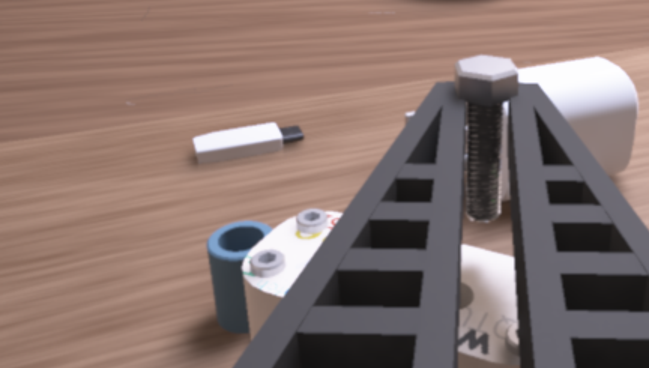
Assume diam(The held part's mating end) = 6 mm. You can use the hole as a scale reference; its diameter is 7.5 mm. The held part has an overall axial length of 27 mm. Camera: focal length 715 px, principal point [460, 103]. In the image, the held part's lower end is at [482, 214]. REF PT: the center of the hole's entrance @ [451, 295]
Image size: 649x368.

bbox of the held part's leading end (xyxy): [465, 205, 499, 223]
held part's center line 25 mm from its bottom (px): [486, 76]
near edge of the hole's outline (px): [450, 310]
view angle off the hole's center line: 51°
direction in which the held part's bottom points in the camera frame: [-0.01, 0.92, 0.39]
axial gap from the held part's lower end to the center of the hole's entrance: 9 mm
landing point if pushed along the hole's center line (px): [480, 257]
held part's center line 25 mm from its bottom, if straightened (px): [489, 78]
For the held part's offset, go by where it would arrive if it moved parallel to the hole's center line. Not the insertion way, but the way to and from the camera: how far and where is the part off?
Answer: 10 mm too far from the camera
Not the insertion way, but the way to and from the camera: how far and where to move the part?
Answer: 10 mm closer to the camera
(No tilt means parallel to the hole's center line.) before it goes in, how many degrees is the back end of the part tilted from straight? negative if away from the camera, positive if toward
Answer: -2°
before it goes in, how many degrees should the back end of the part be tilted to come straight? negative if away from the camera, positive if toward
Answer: +2°
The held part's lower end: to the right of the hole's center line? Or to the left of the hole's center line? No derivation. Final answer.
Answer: right
